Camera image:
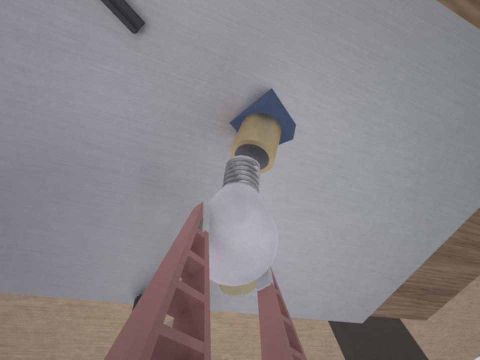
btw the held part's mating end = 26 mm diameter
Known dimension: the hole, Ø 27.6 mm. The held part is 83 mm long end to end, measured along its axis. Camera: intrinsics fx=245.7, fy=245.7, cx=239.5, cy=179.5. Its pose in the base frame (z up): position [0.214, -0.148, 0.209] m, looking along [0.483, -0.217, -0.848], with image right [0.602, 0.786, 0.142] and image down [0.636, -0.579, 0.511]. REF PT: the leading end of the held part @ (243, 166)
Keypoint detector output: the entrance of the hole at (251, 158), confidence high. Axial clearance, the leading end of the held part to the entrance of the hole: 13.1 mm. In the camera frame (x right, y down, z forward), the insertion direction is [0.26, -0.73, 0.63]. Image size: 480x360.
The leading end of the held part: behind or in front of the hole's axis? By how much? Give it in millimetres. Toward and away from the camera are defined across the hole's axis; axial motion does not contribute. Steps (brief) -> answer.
Leading end at (243, 166), hole at (251, 158)
Gap along the axis ≈ 13.1 mm
Pushed straight in, it lands at (247, 154)
Its miss has a component of 1.6 px toward the viewer
Scale that way ≈ 0.92 px/mm
Offset = 1.6 / 0.92 = 1.7 mm
So: 1.7 mm in front

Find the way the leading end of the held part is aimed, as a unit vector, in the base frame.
[-0.13, 0.40, -0.91]

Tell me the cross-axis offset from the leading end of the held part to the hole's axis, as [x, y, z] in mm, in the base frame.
[4.0, 0.9, 0.5]

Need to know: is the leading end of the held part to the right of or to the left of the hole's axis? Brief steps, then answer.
Leading end at (243, 166), hole at (251, 158)
Gap along the axis ≈ 13.1 mm
Pushed straight in, it lands at (247, 154)
Its miss has a component of 4.8 px to the left
Scale that way ≈ 1.29 px/mm
Offset = 4.8 / 1.29 = 3.7 mm
So: left

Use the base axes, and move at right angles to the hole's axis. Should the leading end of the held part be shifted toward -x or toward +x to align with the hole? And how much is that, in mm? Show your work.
Move to the right ≈ 3.7 mm, along [0.77, 0.55, 0.31]
Move away from the viewer ≈ 1.8 mm, along [0.63, -0.68, -0.38]
x: 3.7 × 0.77 + 1.8 × 0.63 = 4.0 mm
So: 4.0 mm +x

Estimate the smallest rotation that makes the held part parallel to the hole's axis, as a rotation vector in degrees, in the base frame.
[5, -6, -4]
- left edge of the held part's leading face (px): (228, 163)
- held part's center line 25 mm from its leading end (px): (239, 194)
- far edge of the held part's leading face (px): (240, 176)
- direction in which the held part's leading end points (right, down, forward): [0.11, -0.77, 0.62]
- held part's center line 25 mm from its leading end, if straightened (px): (234, 192)
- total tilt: 9°
